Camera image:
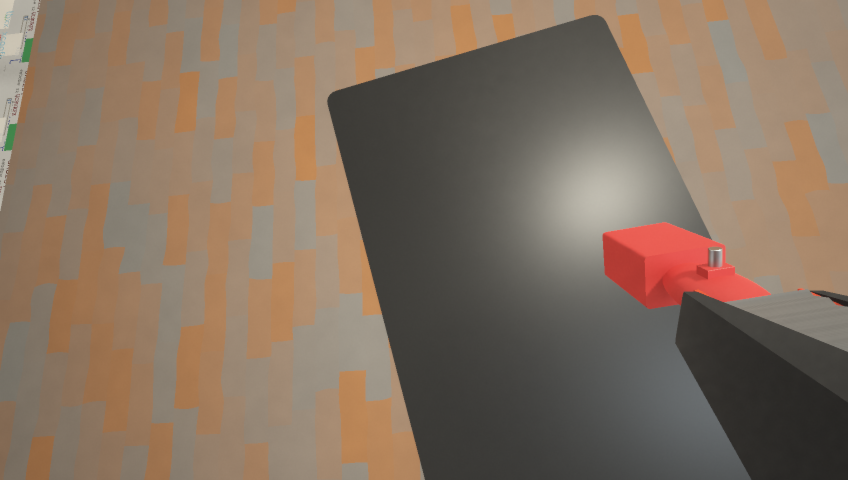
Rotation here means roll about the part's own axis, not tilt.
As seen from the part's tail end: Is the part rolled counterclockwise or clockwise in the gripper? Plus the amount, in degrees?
9 deg counterclockwise
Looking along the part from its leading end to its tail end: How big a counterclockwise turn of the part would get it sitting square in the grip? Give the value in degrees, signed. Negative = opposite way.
+9
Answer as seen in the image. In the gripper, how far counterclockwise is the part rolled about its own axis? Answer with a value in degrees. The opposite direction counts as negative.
+9
